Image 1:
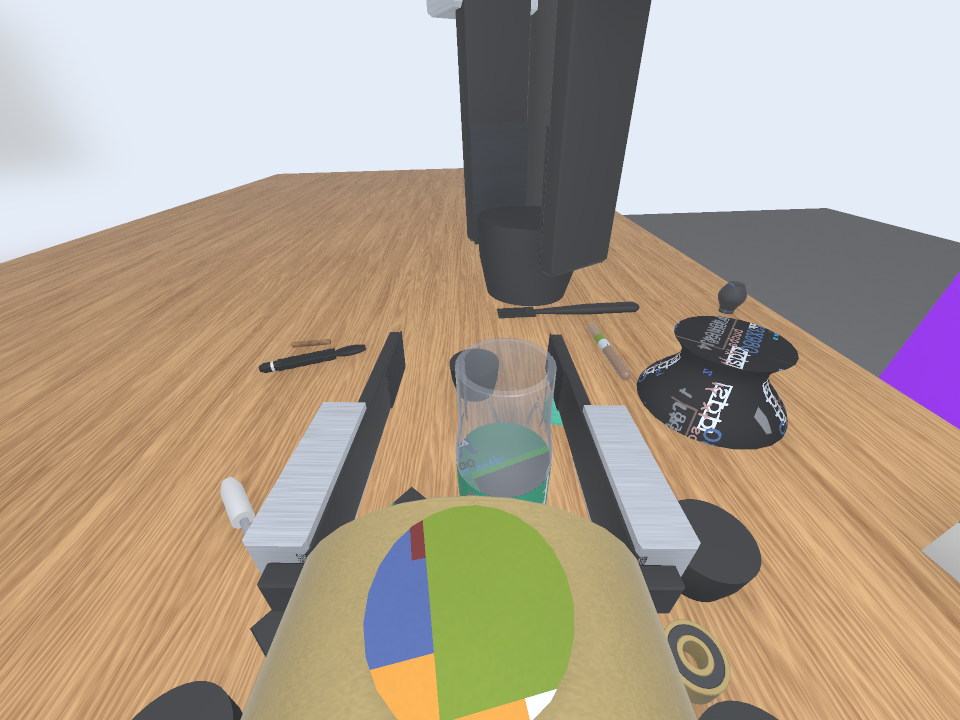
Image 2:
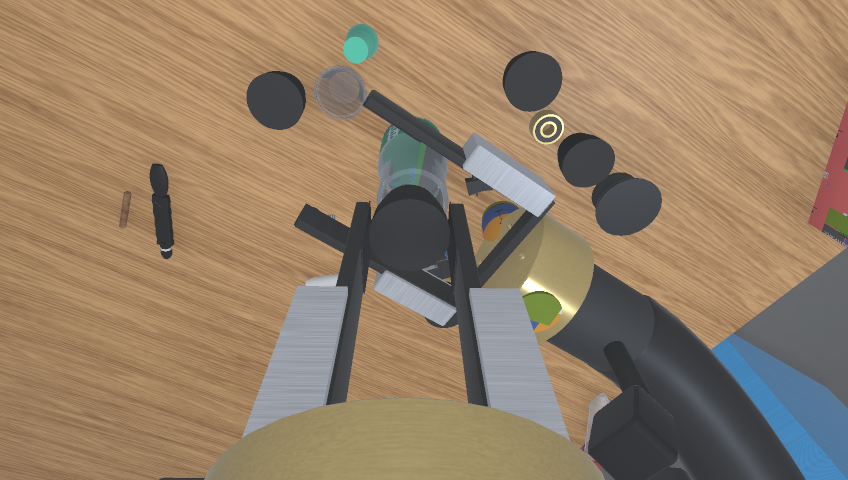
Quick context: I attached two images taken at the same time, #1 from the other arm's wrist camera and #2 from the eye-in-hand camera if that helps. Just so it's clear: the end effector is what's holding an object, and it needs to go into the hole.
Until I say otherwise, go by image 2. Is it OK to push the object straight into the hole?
No. Swing the object's rear end 2° further from the camera, pivoting on its leading end. Move the object 1.5 mm to the right and 9.5 mm further from the camera. Then push it straight in.
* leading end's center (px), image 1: (525, 290)
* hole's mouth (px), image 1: (505, 363)
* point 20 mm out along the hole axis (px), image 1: (506, 318)
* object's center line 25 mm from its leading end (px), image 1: (531, 218)
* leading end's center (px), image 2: (409, 211)
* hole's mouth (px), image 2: (412, 202)
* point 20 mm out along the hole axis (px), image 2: (412, 219)
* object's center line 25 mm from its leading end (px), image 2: (409, 235)
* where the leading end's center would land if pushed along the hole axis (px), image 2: (410, 186)
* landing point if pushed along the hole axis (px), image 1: (521, 354)
